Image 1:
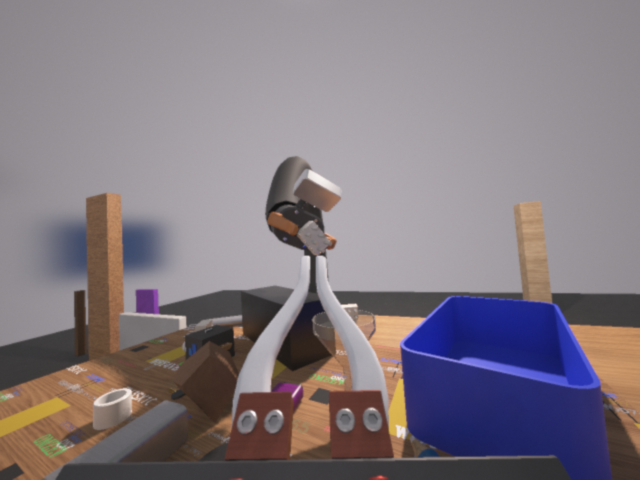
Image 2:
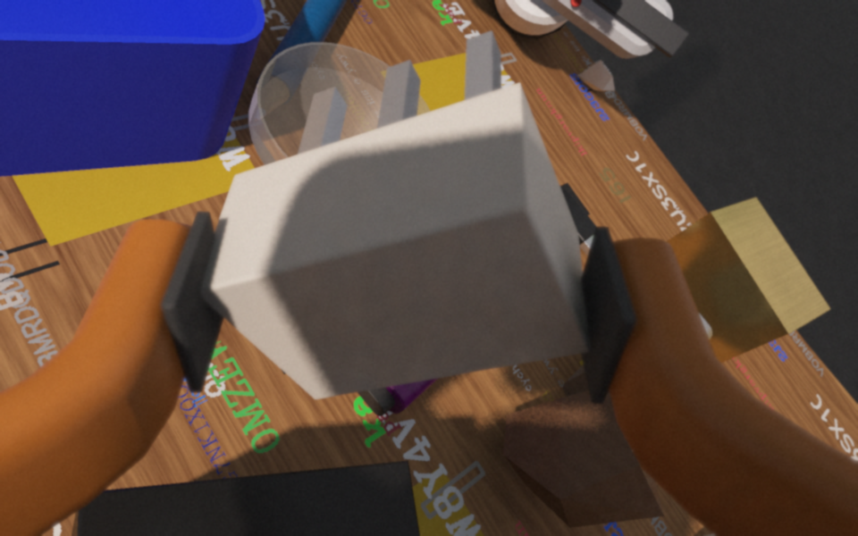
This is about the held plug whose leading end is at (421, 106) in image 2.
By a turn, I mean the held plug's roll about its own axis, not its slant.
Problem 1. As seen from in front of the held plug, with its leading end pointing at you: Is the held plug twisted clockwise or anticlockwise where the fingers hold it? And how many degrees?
Clockwise, 27°

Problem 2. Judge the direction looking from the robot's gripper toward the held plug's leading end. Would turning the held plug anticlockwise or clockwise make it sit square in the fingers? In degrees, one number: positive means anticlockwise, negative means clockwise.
-27

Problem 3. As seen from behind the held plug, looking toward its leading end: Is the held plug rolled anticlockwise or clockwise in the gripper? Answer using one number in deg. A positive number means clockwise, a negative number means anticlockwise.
-27

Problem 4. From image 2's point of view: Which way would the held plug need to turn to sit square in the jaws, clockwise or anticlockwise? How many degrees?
Clockwise, 27°
